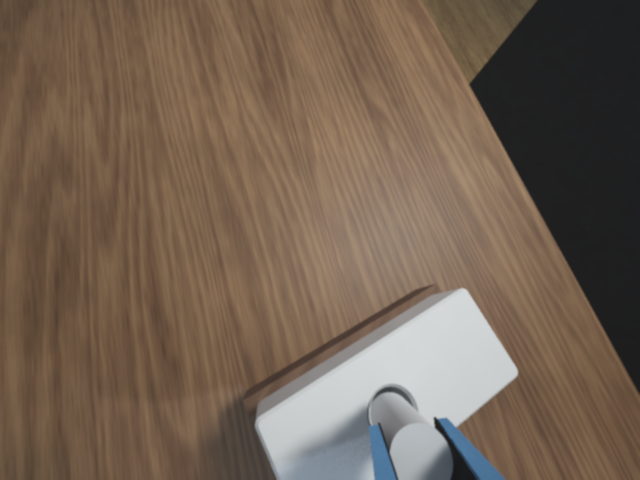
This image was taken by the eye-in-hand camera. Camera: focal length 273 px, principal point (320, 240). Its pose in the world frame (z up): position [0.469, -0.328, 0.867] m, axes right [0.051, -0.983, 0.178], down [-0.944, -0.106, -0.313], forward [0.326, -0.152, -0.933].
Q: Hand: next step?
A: Swing the grasped object's back end 12.3° right, pivoting on its tip. Shift the grasped object 2 mm right. Then push it straight in.
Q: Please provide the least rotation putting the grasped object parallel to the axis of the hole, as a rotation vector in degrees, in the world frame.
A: [12, 1, 0]
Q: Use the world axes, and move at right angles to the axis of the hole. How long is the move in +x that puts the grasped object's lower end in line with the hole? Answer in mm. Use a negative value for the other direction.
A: 0
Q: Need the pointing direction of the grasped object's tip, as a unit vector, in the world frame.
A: [0.02, -0.21, -0.98]
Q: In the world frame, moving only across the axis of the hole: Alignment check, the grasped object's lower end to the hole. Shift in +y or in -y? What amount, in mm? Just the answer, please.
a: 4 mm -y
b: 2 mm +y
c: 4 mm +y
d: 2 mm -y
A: d
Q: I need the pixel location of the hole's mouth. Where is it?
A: (393, 414)
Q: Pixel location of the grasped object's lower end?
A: (391, 415)
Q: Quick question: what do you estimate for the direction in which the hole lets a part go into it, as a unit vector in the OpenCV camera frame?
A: [-0.18, 0.31, 0.93]
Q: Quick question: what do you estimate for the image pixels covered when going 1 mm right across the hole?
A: 2.2
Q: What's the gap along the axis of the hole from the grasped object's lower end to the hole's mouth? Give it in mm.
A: 2 mm
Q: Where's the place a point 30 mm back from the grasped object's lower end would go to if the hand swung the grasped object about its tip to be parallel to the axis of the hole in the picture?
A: (431, 442)
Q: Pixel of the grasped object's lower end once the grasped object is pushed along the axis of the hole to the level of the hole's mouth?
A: (389, 414)
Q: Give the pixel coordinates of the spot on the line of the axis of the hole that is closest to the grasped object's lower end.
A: (395, 415)
